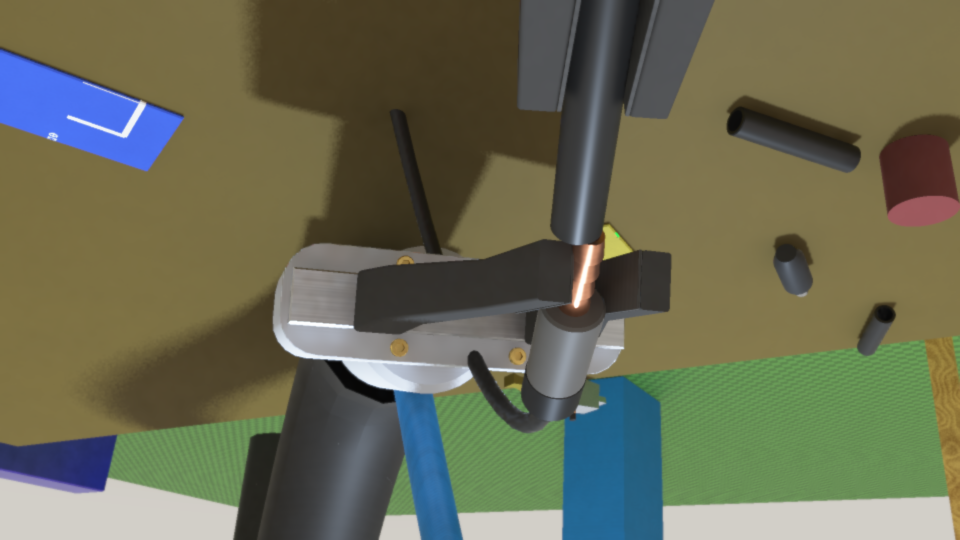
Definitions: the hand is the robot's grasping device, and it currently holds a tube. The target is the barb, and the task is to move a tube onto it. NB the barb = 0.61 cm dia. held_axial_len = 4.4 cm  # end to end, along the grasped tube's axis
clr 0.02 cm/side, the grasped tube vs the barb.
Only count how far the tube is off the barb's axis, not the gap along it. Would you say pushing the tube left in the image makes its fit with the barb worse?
Yes
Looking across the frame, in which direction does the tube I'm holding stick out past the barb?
To the left.
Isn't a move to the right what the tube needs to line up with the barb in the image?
Yes
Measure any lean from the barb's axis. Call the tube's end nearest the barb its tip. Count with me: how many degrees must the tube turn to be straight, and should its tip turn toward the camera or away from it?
4 degrees, away from the camera.
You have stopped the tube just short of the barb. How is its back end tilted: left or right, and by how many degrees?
Left, 4°
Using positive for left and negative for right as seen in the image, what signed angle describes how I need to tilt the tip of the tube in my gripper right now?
4°
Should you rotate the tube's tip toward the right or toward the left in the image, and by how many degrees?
Toward the left, 4°
